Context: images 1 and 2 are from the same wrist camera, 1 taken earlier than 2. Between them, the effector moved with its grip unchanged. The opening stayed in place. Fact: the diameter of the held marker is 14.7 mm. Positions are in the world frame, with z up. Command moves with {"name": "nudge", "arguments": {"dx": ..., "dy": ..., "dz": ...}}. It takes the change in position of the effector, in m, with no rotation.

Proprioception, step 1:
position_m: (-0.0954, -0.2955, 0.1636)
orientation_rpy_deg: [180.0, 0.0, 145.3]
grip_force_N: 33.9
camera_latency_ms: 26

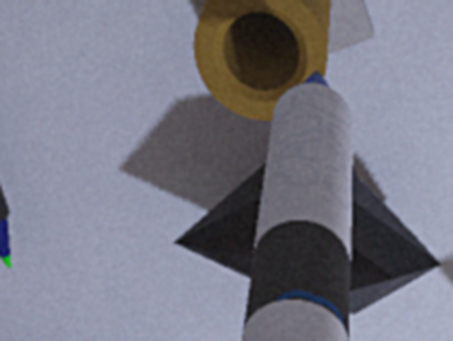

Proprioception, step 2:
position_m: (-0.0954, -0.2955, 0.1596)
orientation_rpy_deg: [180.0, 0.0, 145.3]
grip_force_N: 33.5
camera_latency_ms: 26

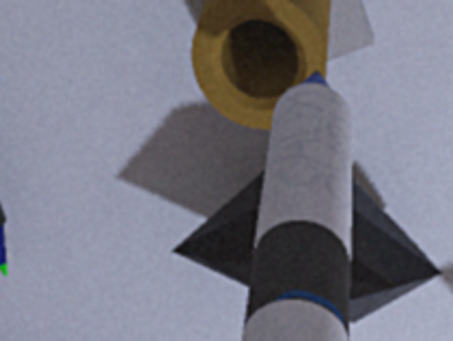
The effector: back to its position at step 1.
{"name": "nudge", "arguments": {"dx": 0.0000, "dy": 0.0000, "dz": 0.0040}}
